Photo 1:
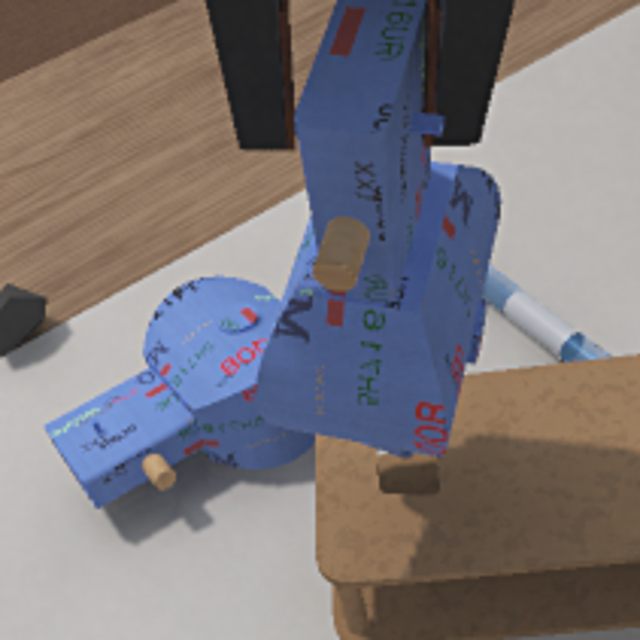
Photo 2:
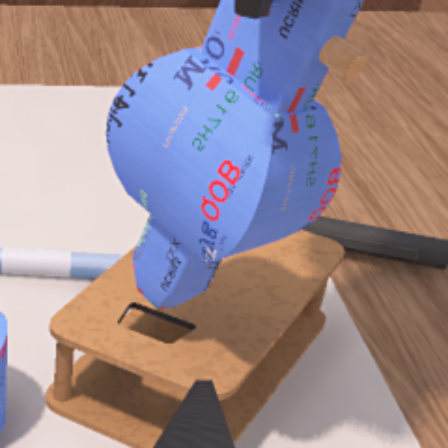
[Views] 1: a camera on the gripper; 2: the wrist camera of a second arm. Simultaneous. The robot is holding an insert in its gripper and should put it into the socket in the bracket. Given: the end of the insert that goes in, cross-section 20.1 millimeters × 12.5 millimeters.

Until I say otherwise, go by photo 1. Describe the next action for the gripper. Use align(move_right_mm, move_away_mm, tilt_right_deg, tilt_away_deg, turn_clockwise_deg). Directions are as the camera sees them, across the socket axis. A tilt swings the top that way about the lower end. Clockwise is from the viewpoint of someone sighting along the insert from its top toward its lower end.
align(1.7, 0.0, -2, 14, -17)
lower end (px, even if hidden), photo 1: (394, 431)
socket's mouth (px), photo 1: (406, 460)
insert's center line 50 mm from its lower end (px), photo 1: (382, 279)
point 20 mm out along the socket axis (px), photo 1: (398, 395)
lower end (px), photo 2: (155, 296)
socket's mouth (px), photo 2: (153, 323)
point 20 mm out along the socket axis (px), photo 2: (163, 259)
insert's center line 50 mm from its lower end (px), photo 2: (231, 128)
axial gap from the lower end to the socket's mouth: 0.0097 m
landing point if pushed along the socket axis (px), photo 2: (151, 326)
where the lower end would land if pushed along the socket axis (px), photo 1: (399, 461)
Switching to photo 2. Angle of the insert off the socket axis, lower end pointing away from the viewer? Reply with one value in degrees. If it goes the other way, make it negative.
+3.4
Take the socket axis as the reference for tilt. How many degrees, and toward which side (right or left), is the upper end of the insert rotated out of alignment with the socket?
13.7° to the right
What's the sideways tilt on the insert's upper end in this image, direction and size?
Right, 13.7°
